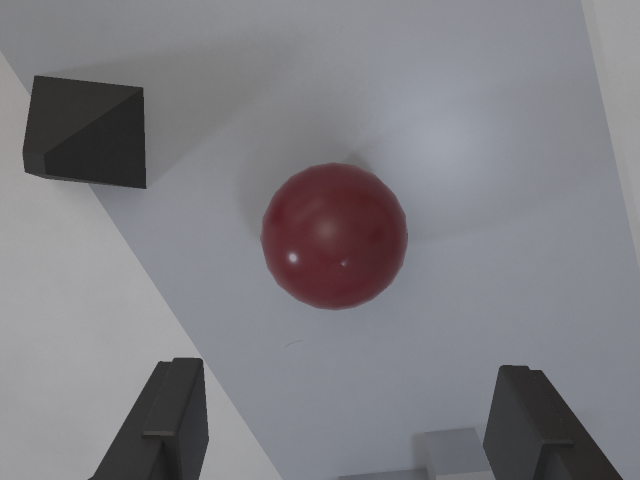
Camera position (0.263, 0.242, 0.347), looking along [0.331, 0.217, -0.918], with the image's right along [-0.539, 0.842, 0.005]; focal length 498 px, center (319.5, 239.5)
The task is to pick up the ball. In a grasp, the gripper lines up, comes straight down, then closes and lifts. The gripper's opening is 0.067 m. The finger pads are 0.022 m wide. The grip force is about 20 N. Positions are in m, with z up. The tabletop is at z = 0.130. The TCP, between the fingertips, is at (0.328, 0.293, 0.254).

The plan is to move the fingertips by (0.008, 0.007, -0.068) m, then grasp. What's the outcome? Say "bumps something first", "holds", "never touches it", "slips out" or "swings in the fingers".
slips out

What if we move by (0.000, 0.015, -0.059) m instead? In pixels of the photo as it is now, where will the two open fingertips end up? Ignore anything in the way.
(280, 302) and (469, 307)

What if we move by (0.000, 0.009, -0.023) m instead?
(252, 359) and (489, 364)

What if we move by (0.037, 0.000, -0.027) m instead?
(168, 421) and (384, 426)
